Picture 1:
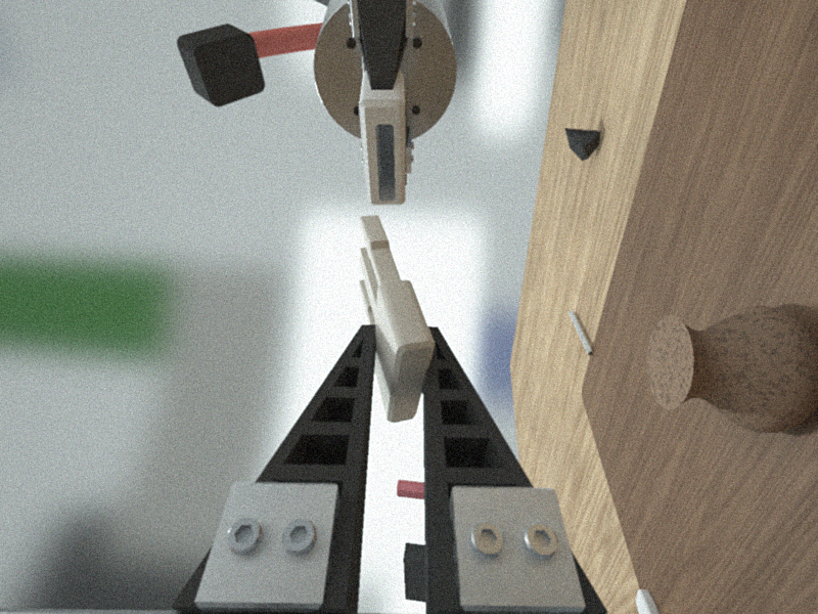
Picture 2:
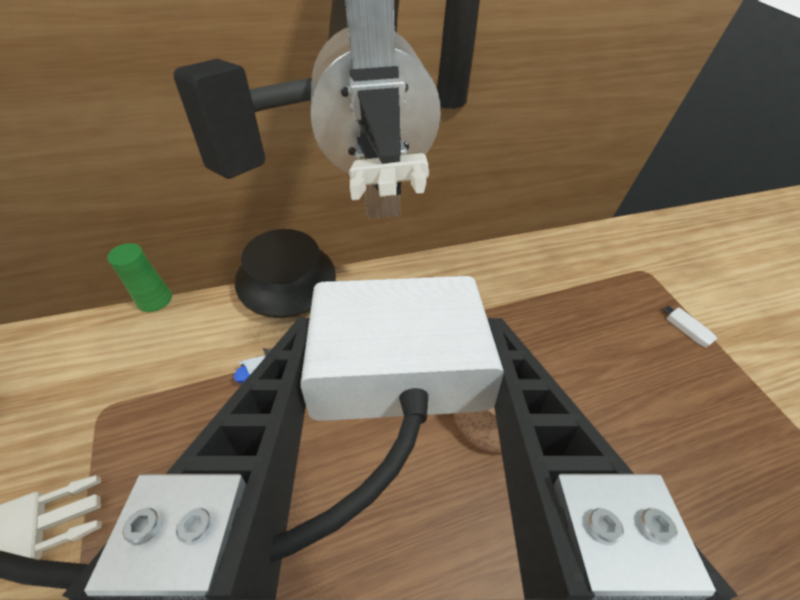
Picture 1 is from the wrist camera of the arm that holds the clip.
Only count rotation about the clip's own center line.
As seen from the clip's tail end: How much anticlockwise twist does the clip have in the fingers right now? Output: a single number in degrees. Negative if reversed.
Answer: -4.2

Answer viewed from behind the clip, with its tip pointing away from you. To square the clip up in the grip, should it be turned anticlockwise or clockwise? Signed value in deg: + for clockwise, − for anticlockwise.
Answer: -4.2

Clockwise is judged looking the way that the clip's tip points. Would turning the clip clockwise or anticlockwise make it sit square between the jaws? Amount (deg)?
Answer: 4.2° anticlockwise

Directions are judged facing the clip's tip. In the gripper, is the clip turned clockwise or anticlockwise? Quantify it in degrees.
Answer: 4.2° anticlockwise
